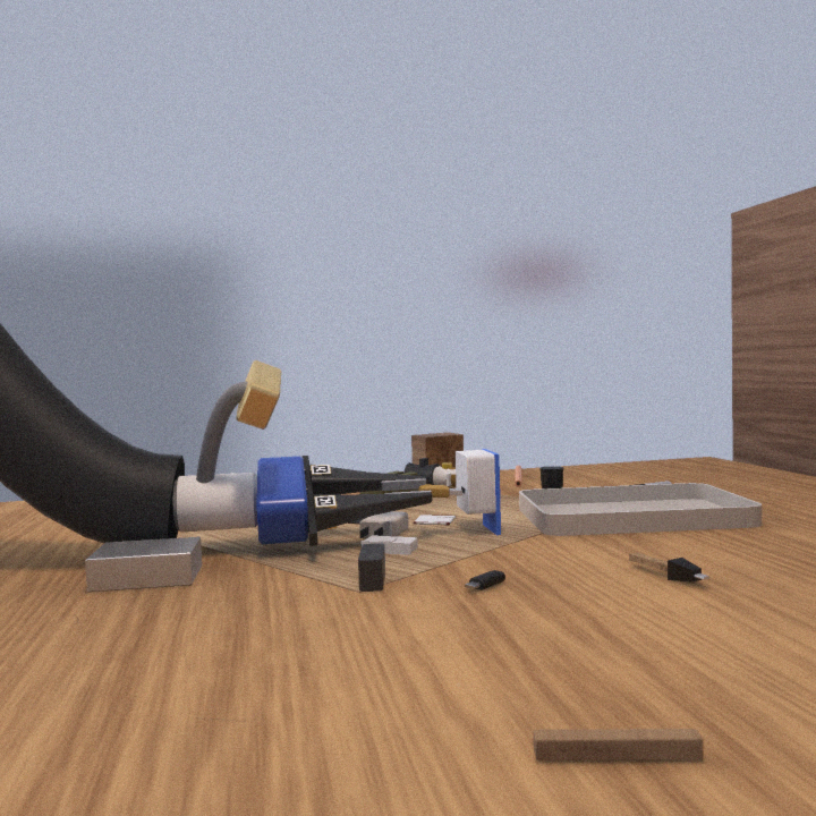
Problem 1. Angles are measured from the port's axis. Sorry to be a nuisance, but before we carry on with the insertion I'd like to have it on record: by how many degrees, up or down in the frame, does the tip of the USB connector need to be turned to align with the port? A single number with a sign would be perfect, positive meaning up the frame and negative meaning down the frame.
+6°
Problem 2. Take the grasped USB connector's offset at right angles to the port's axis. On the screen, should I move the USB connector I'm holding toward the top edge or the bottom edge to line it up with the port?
top
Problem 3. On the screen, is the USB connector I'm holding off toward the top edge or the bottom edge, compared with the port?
bottom
